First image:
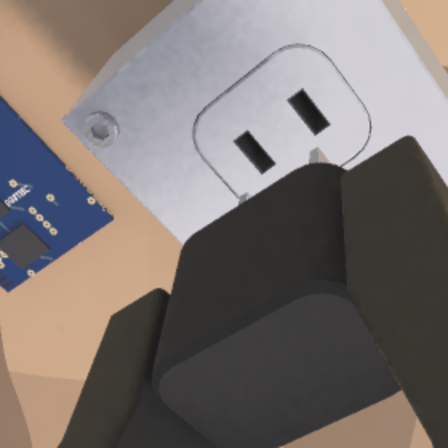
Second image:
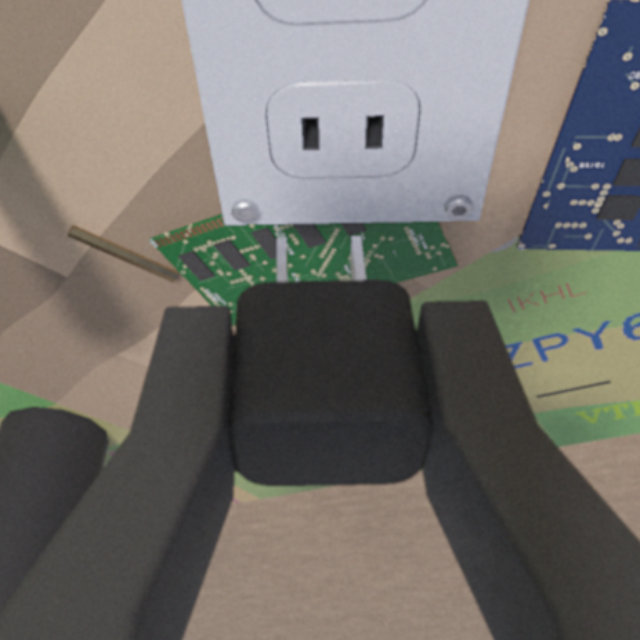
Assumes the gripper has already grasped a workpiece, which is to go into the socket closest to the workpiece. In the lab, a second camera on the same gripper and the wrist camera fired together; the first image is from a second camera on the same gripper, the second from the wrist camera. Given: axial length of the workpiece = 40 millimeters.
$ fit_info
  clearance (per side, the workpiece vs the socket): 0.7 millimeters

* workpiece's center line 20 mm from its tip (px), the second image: (323, 338)
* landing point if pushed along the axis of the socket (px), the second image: (320, 138)
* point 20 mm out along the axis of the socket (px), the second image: (343, 203)
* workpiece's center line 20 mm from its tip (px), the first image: (286, 268)
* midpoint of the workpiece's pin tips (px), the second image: (318, 249)
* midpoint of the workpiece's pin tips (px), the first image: (290, 186)
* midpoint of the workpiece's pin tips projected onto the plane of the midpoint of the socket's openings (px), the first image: (296, 113)
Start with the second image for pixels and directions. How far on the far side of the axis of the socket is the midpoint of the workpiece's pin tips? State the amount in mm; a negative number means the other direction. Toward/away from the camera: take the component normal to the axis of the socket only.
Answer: 1.2
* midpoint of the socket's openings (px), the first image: (281, 132)
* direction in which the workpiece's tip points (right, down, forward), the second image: [0.00, -0.73, 0.69]
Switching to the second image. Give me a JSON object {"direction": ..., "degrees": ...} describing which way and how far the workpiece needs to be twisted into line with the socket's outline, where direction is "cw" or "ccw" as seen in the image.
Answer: {"direction": "ccw", "degrees": 2}
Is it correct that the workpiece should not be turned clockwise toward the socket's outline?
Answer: Yes
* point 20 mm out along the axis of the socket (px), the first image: (275, 179)
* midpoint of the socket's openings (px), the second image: (342, 133)
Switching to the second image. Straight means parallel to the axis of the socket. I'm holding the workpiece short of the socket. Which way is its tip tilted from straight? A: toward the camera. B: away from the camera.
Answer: B
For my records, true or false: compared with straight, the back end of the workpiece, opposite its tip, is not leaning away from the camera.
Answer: True
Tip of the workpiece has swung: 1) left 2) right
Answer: 1
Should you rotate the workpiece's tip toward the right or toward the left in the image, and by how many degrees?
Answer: Toward the right, 3°
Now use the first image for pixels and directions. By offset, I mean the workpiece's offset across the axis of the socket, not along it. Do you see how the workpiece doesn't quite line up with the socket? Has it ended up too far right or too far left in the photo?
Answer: It's ended up too far right.
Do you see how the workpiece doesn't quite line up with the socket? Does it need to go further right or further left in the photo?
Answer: It needs to go further left.
